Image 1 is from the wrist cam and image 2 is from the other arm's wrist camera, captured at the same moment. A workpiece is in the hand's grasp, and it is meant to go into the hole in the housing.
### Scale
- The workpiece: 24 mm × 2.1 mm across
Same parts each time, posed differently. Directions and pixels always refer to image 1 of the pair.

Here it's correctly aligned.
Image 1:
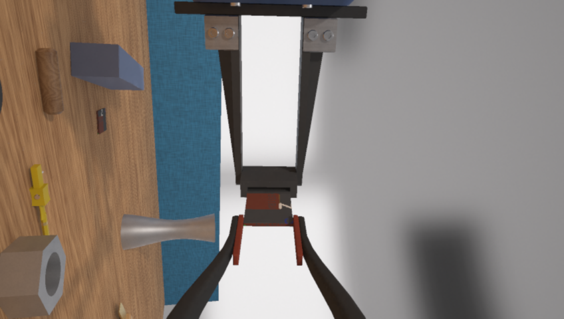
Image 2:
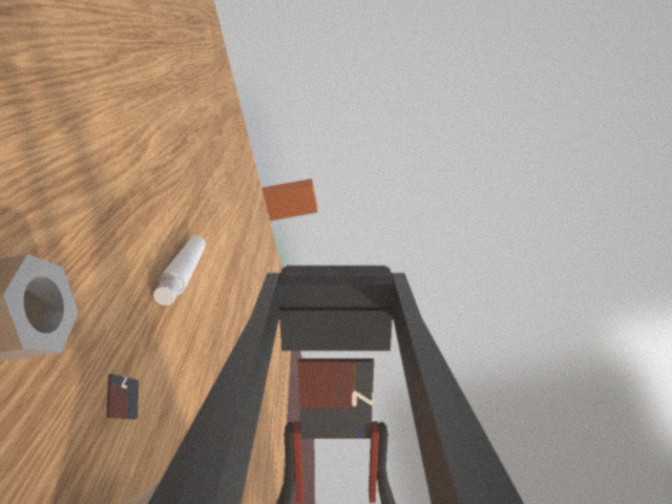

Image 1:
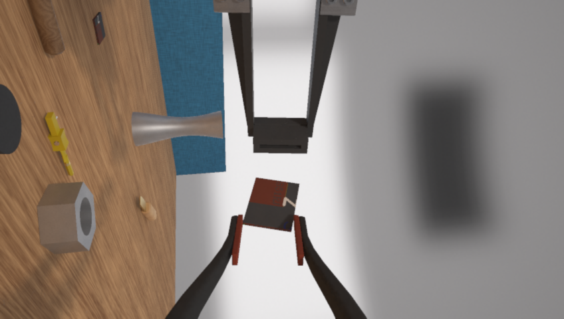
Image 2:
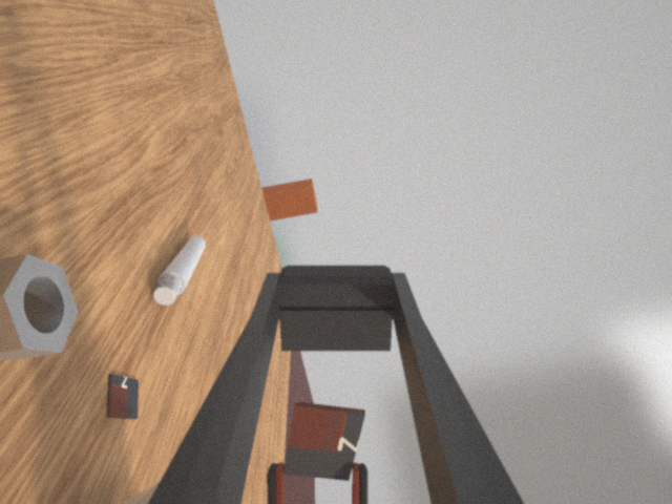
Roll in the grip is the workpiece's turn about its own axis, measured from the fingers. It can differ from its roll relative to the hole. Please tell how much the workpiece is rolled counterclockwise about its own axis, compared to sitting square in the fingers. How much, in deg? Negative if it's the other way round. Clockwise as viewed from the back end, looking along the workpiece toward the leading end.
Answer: -1
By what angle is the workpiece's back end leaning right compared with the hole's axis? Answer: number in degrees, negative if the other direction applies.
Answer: -10
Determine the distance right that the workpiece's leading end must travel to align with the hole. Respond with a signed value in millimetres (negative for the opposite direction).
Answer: 2
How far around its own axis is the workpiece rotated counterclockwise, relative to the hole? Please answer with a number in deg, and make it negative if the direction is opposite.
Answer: -1
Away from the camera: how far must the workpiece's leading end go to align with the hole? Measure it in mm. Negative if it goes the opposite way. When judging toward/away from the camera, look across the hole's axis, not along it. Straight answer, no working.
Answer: -1
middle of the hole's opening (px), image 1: (280, 146)
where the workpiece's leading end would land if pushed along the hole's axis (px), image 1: (277, 148)
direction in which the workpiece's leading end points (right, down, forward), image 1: [0.15, -0.65, 0.74]

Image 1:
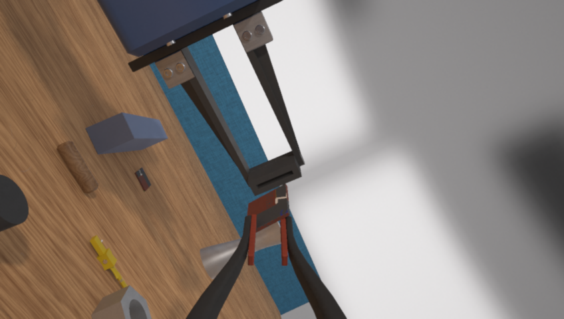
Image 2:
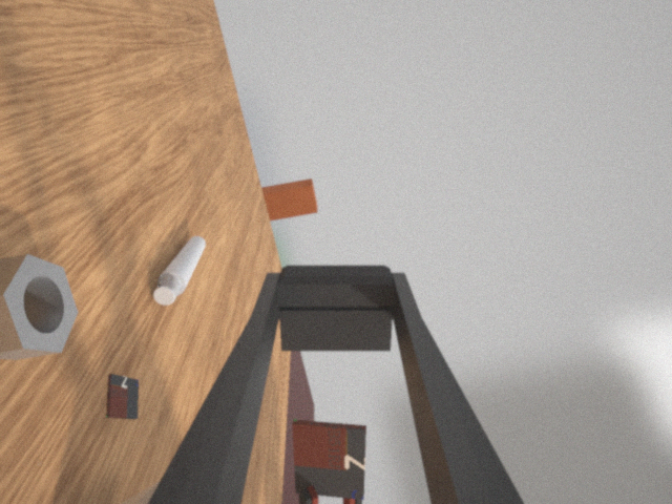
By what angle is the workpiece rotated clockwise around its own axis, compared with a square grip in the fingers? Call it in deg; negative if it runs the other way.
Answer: -32
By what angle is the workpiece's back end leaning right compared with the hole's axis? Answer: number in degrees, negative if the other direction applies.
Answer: 0
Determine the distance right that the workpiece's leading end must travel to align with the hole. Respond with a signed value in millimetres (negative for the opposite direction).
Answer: 4
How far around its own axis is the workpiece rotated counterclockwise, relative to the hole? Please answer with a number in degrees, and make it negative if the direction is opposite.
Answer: 6
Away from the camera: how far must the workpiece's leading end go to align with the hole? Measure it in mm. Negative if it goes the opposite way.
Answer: 4
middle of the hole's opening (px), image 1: (274, 179)
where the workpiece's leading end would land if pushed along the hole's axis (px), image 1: (268, 174)
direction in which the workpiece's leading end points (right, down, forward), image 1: [-0.03, -0.37, 0.93]

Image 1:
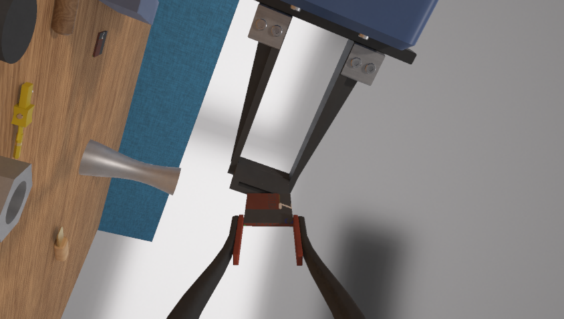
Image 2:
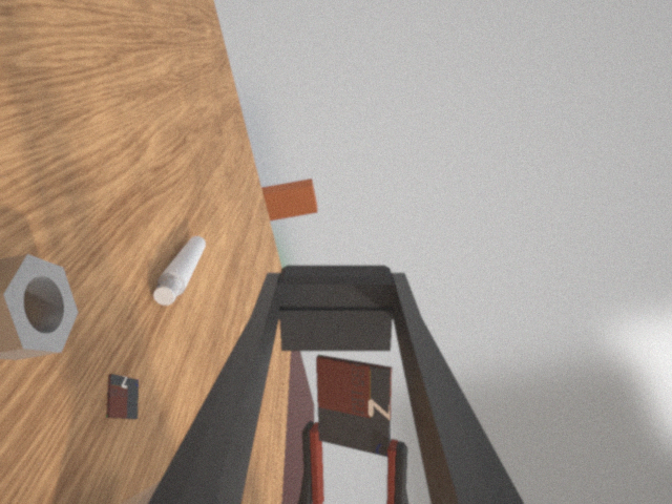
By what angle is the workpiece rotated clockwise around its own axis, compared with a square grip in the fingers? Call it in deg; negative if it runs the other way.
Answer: 0
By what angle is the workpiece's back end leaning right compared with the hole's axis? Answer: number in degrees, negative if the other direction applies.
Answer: 2
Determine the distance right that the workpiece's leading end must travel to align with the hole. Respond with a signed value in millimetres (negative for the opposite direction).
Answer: -6
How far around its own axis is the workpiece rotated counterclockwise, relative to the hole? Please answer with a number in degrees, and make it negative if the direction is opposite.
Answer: 20
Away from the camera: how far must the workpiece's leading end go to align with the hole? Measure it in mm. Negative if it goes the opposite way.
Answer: 1
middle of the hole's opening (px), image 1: (259, 190)
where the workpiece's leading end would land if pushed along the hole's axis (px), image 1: (269, 189)
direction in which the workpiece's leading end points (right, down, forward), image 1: [-0.02, -0.36, 0.93]
